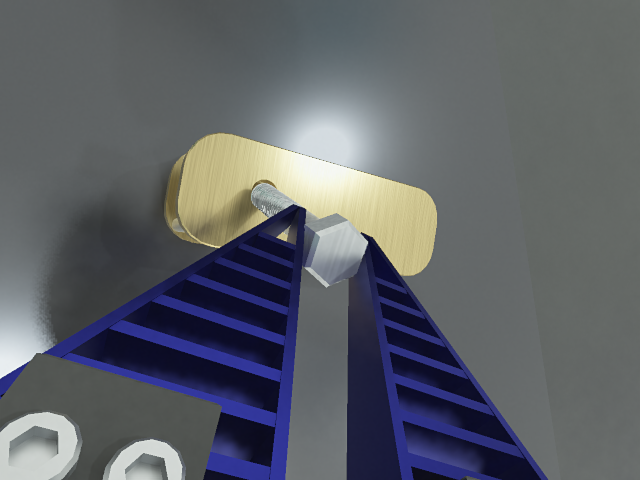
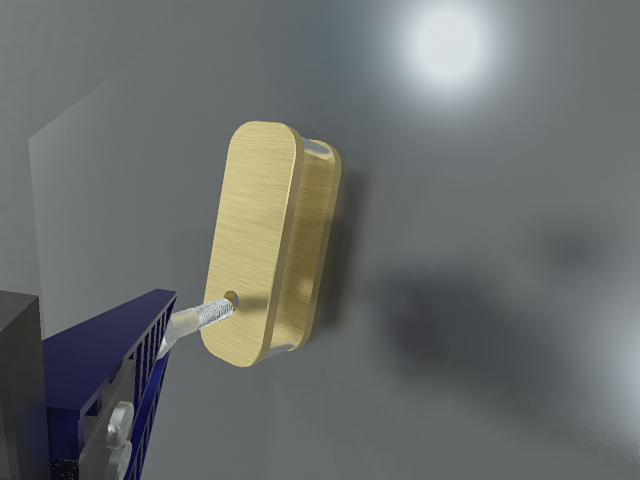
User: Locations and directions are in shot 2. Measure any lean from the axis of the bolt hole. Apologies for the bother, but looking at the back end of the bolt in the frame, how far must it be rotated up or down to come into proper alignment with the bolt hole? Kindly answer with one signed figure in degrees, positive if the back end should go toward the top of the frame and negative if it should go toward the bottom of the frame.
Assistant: +5°
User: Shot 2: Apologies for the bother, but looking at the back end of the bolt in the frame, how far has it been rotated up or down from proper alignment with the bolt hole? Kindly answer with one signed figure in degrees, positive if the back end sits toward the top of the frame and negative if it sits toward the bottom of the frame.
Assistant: -5°
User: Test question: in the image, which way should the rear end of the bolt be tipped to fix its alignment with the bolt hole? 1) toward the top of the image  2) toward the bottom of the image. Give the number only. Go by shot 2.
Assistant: 1
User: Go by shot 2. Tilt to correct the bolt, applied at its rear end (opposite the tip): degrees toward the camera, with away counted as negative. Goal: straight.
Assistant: -17°
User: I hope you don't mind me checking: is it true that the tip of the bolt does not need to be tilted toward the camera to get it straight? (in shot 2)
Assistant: No
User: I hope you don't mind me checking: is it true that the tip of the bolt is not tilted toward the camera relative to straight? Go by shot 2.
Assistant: Yes
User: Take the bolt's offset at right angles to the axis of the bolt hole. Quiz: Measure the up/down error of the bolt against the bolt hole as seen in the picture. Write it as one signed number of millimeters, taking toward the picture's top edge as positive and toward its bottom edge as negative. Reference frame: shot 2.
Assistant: -2.3 mm
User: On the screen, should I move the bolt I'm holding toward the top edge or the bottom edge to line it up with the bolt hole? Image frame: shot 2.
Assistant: top
